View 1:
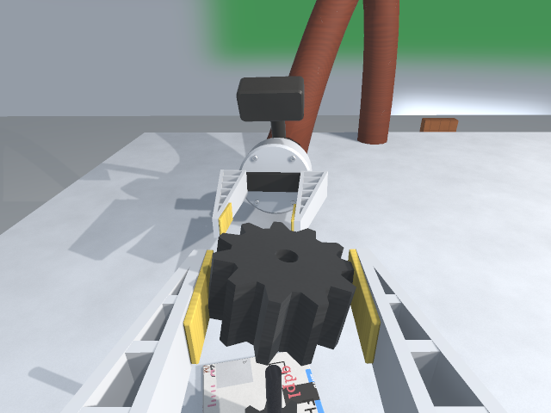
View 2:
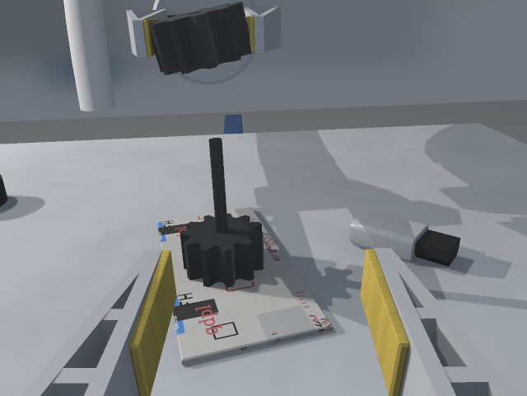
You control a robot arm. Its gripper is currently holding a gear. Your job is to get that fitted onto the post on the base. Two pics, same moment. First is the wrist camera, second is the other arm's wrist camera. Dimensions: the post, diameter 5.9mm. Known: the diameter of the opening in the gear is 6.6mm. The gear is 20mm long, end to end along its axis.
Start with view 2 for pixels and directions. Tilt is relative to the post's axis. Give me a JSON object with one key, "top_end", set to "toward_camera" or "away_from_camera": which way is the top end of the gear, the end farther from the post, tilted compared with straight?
{"top_end": "toward_camera"}
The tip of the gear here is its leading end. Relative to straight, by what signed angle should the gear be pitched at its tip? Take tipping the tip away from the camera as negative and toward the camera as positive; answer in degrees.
+3°
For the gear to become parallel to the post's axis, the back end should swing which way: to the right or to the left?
Right
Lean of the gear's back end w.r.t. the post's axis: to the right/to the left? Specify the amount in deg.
Left, 10 degrees
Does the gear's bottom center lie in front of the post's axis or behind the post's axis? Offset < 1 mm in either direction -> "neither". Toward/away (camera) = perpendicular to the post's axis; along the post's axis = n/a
Behind
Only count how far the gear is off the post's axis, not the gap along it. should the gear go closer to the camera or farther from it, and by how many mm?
closer to the camera, 4.0 mm
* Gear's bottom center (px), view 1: (275, 310)
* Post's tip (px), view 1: (273, 371)
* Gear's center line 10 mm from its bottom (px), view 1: (280, 283)
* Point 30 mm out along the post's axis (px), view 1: (271, 309)
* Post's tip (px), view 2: (215, 139)
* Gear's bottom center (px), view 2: (207, 61)
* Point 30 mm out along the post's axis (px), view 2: (210, 70)
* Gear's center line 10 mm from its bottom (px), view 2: (201, 37)
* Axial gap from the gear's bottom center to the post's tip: 3.36 cm
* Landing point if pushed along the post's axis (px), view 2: (212, 137)
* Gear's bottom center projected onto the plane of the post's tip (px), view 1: (276, 381)
